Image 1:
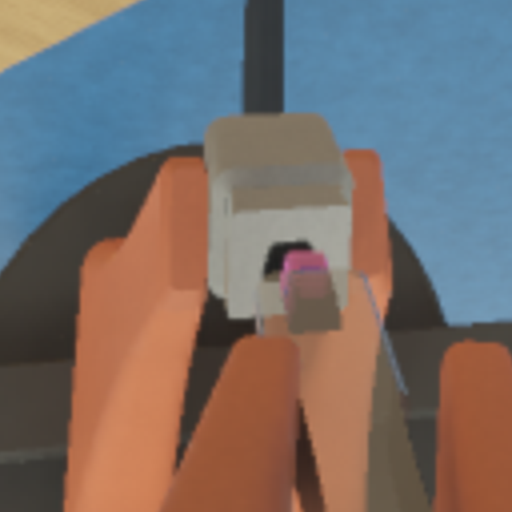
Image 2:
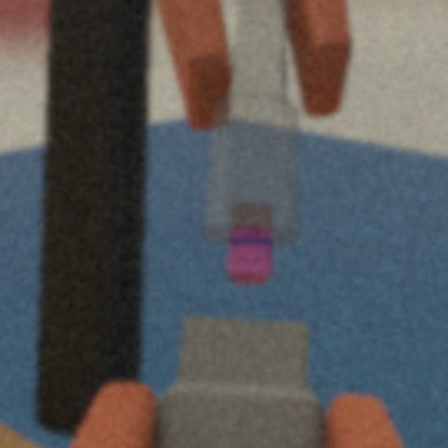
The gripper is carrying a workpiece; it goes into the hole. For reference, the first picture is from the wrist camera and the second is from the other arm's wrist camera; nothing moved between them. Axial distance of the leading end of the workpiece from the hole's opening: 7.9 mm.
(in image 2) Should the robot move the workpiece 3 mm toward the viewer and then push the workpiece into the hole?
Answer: No. Swing the workpiece's tail end 3 degrees away from the viewer, pivoting on its tip. Then make that move, and push it straight in.
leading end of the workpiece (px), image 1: (305, 267)
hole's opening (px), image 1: (290, 261)
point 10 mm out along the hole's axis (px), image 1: (304, 314)
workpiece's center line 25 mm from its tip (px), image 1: (352, 460)
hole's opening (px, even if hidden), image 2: (244, 343)
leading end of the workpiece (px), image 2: (248, 278)
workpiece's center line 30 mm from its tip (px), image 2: (259, 44)
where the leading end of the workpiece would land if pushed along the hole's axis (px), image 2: (244, 357)
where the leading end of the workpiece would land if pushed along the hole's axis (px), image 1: (293, 228)
